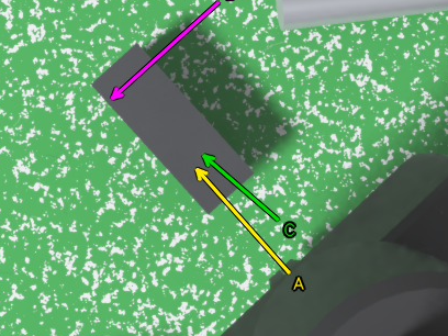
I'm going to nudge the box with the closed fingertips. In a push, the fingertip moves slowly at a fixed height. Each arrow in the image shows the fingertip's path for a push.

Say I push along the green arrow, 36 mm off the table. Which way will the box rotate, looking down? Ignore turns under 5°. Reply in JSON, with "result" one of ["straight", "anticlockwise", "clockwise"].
{"result": "straight"}
